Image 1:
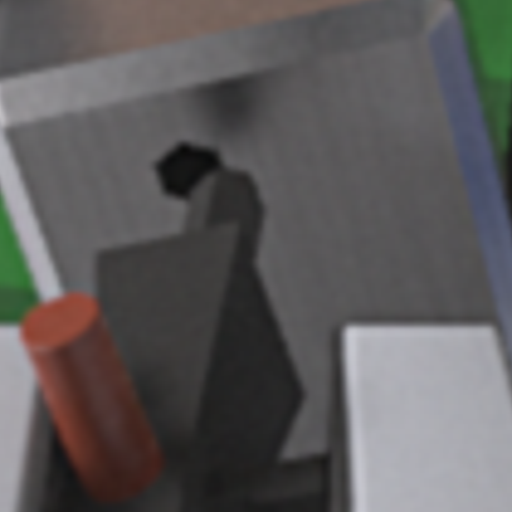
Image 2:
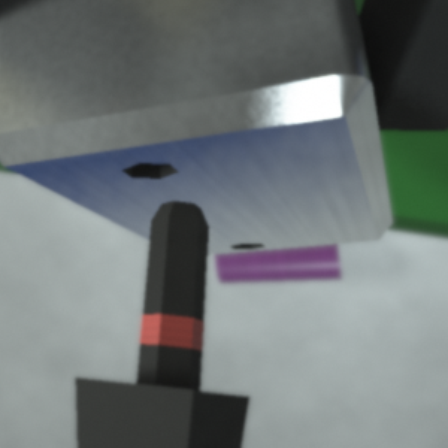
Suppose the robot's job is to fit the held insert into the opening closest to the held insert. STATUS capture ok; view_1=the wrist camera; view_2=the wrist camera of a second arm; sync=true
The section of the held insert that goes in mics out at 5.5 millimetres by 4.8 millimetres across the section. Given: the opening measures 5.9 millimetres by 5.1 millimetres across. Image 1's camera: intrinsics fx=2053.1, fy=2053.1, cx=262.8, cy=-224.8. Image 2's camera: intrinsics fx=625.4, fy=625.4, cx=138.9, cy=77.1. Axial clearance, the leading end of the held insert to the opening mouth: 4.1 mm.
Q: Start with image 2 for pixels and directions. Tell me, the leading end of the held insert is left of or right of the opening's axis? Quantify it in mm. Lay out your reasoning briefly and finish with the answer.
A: Tip at (181, 206), opening at (150, 171)
Gap along the axis ≈ 4.1 mm
Pushed straight in, it lands at (179, 164)
Its miss has a component of 29.5 px right
Scale that way ≈ 10.11 px/mm
Offset = 29.5 / 10.11 = 2.9 mm
Answer: right, 2.9 mm

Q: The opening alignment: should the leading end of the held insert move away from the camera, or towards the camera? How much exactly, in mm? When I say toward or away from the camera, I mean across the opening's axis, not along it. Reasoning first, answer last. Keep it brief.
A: Image 2: tip at (181, 206), opening at (150, 171)
Image 1: tip at (231, 187), opening at (191, 172)
Let g be the gap along the axis, d the offset away from image 2's camera, and s the offset to the right in image 2
s ≈ 2.9 mm
In image 2 it looks 3.3 mm out along the axis: 0.95 g + 0.3 d - 0.01 s = 3.3
In image 1 it looks 0.9 mm out along the axis: 0.58 g + 0.81 d + 0.03 s = 0.9
Solving: g = 4.1 mm, d = -1.9 mm
Answer: away, 1.9 mm

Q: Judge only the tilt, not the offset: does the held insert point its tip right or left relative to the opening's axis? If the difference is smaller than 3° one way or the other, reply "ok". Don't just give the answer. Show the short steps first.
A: Tip at (181, 206)
10 mm back along its center line: (173, 318)
If it were straight, that would be at (186, 318)
The difference has a component of 13.2 px left
At about 11.42 px/mm, that's 13.2 / 11.42 = 1.2 mm
Its tail end leans asin(1.2 / 10) = 7° that way, so its tip points right
Answer: right
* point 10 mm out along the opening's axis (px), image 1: (187, 256)
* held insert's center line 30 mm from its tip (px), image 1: (169, 481)
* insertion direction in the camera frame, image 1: [-0.01, -0.41, 0.91]
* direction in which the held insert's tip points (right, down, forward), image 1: [0.11, -0.40, 0.91]
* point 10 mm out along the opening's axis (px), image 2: (152, 274)
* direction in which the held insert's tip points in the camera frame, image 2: [0.10, -0.89, 0.44]
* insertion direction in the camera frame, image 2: [-0.02, -0.90, 0.44]
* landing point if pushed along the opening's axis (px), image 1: (232, 154)

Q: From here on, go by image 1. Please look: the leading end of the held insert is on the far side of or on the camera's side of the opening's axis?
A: camera's side
